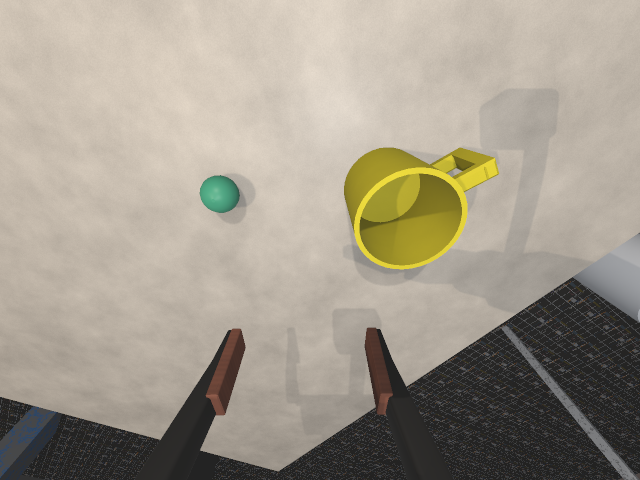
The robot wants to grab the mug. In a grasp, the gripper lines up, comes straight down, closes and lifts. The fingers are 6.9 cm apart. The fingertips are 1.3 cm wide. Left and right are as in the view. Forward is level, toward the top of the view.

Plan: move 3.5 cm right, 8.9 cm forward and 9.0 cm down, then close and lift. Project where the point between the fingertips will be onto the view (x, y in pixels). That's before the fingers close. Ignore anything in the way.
(356, 148)

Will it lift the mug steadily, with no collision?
No

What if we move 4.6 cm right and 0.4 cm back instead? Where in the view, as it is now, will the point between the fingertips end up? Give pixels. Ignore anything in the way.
(384, 342)

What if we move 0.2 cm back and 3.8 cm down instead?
(307, 294)

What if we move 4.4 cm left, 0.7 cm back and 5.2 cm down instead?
(251, 286)

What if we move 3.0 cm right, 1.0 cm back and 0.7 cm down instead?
(355, 339)

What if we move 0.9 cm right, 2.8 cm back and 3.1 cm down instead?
(320, 327)

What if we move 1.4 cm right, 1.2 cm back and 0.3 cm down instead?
(329, 346)

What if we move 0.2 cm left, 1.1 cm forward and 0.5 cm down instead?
(300, 317)

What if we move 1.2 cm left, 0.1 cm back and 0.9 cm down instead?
(285, 327)
